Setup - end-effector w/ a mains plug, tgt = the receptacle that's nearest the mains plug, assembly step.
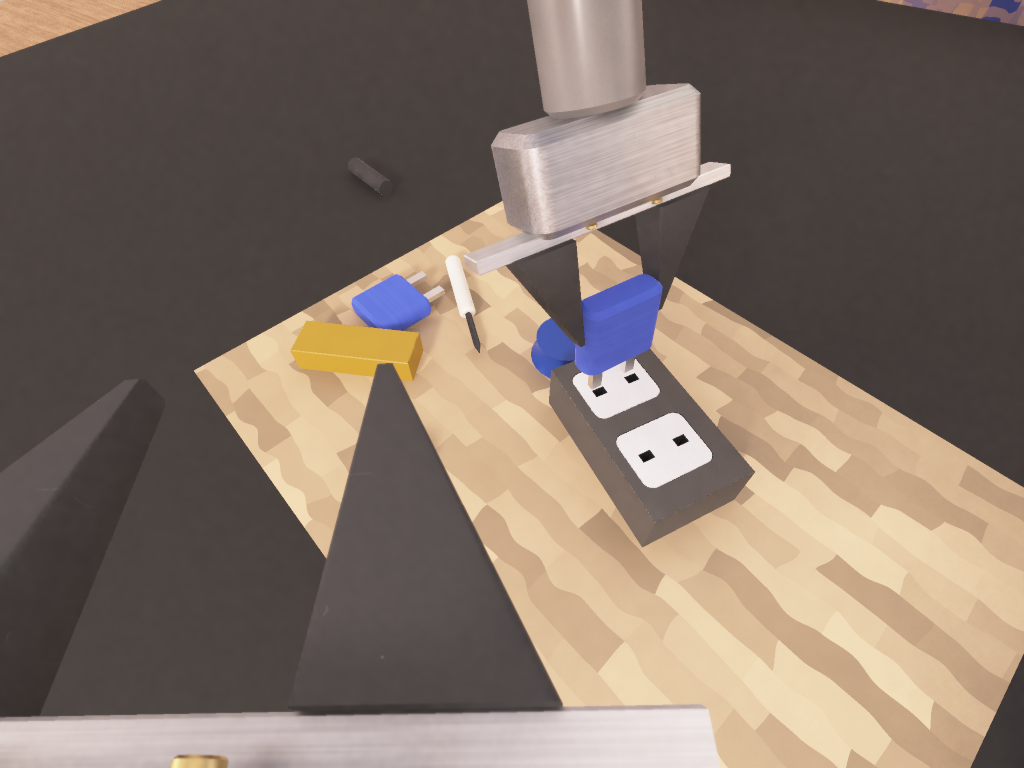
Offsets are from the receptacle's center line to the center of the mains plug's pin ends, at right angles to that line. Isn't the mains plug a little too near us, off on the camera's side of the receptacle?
Yes
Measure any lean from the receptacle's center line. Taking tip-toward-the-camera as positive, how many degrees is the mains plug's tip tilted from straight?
4 degrees
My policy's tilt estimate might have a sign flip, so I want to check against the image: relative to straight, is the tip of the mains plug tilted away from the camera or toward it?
The tip is tilted toward the camera.
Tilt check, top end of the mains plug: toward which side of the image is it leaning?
Left
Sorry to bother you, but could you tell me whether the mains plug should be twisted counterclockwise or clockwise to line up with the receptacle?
Clockwise
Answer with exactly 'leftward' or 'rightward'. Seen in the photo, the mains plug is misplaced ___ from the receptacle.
leftward
